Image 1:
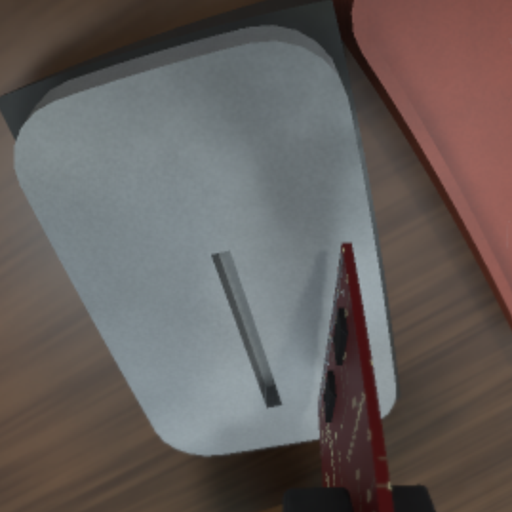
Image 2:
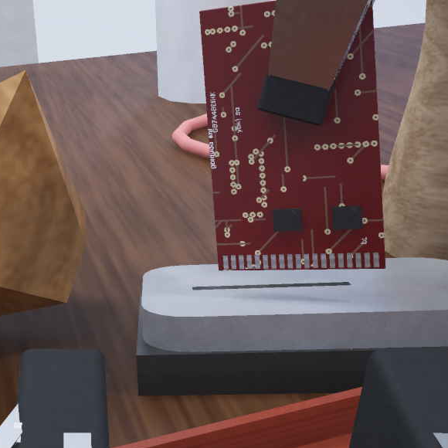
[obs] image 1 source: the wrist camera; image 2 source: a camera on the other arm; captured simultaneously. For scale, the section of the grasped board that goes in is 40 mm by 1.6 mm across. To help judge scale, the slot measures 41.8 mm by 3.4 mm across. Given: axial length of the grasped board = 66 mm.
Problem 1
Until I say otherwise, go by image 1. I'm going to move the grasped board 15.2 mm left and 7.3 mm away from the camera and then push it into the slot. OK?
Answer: Not yet. Tilt the grasped board's tail end 2° towards the camera, pivoting on its tip. Roll it 16° counterclockwise, as seen from its tail end. Then make that move, and guide it straight in.
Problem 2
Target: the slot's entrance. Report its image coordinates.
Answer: [250, 337]
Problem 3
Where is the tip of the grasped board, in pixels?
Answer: [333, 333]
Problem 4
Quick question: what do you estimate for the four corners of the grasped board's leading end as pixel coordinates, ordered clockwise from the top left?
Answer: [341, 242], [351, 242], [325, 404], [317, 404]
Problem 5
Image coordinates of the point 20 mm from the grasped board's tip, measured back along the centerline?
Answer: [342, 424]
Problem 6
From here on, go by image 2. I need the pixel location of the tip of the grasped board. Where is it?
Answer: [299, 269]
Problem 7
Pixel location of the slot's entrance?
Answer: [270, 286]
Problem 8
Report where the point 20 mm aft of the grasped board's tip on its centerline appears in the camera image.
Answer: [294, 189]
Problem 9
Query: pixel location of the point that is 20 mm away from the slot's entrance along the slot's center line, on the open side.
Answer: [268, 213]
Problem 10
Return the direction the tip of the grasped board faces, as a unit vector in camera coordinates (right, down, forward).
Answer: [0.10, 0.99, 0.12]
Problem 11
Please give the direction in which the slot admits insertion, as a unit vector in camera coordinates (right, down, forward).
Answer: [0.06, 0.99, 0.15]
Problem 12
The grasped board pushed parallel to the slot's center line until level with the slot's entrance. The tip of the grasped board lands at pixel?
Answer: [299, 301]
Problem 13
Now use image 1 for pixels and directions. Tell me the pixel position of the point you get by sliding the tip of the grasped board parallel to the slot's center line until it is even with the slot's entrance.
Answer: [328, 302]
